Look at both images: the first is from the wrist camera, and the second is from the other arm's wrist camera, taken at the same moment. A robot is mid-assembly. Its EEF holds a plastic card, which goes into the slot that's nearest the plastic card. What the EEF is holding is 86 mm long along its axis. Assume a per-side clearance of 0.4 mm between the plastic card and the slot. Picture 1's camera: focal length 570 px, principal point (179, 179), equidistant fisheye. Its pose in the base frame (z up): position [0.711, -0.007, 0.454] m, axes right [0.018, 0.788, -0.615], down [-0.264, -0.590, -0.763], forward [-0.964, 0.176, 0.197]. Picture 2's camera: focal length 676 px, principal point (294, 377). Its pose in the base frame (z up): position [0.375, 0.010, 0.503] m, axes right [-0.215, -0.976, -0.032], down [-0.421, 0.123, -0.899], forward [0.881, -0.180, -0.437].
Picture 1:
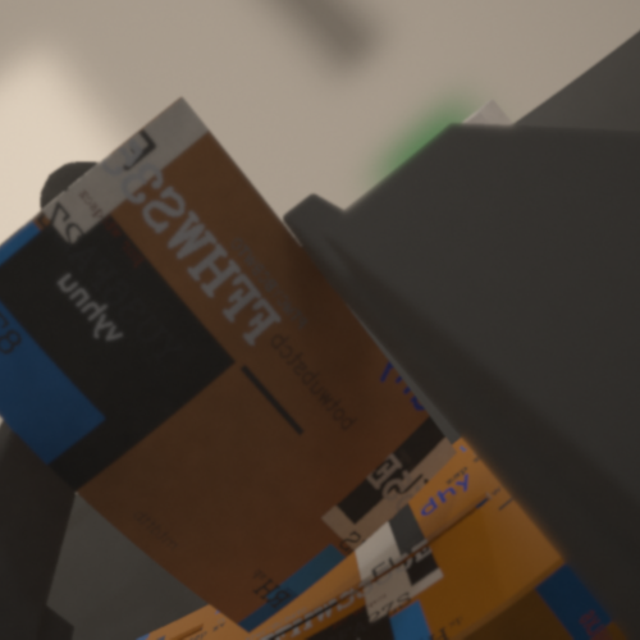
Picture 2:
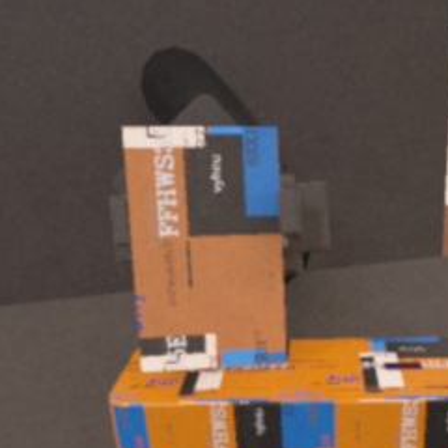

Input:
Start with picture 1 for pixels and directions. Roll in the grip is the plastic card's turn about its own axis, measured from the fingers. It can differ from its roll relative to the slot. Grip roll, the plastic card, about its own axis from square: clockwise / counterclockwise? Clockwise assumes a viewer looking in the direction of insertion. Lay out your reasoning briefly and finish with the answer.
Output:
Across its tip, its midline runs from (254, 628) to (451, 457)
Square in the fingers, that would run from (249, 609) to (466, 470)
So it's rolled about 13° counterclockwise
Answer: counterclockwise

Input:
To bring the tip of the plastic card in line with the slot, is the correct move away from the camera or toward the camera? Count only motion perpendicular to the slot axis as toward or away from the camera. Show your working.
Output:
Picture 1: tip at (356, 548), slot at (363, 584)
Picture 2: tip at (215, 367), slot at (223, 369)
Let g be the gap along the axis, d the offset away from picture 1's camera, and s the offset to the right in picture 1
s ≈ 3.6 mm
In picture 1 it looks 6.6 mm out along the axis: 0.85 g + 0.53 d - 0.01 s = 6.6
In picture 2 it looks 0.9 mm out along the axis: 0.91 g - 0.42 d - 0.04 s = 0.9
Solving: g = 4.0 mm, d = 6.1 mm
Answer: toward

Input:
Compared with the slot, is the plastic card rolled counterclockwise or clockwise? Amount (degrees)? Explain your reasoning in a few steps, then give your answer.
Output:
Across its tip, its midline runs from (254, 628) to (451, 457)
Matched to the slot, that would run from (249, 610) to (465, 470)
So it's rolled about 13° counterclockwise
Answer: counterclockwise, 13°

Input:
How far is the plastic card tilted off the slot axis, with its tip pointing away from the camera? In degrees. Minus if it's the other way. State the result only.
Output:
15

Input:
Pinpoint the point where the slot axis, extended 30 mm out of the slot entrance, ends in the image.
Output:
(268, 477)

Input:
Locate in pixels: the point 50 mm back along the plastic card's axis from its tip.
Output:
(195, 382)

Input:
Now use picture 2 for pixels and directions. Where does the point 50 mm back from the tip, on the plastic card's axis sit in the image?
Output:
(207, 231)

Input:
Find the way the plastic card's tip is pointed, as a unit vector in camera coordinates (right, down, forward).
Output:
[0.04, 0.98, 0.18]

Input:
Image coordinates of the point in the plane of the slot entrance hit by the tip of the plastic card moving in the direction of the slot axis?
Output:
(216, 377)

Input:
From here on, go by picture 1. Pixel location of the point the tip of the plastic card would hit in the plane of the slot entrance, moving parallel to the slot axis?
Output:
(367, 560)

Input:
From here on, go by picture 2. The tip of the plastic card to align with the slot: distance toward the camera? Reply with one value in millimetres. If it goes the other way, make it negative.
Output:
-6.5

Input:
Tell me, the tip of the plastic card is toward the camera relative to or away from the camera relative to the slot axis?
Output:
toward
